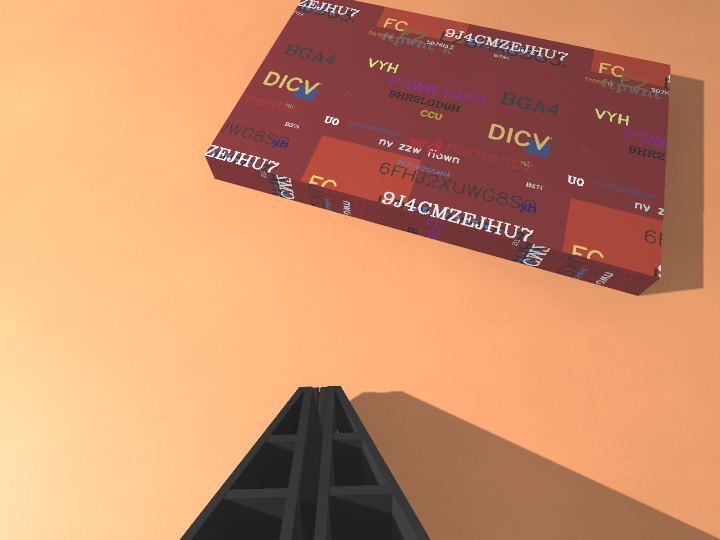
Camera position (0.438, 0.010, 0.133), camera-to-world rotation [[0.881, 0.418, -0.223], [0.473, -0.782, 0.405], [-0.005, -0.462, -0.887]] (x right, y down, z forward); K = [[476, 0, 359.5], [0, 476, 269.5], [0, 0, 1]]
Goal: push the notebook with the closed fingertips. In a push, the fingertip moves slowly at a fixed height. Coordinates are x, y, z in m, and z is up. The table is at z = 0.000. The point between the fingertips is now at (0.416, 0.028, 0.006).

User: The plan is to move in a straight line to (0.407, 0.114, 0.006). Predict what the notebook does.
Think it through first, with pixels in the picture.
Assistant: The push goes from (321, 406) to (428, 164).
In the picture, it goes mostly up.
The center of mass is at (447, 120).
The push's line passes through the center of mass.
Pushing up, through the center of mass, slides it with almost no turn.
Answer: It slides along with almost no turn.

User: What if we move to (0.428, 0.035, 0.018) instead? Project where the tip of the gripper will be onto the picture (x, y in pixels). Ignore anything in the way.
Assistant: (378, 391)
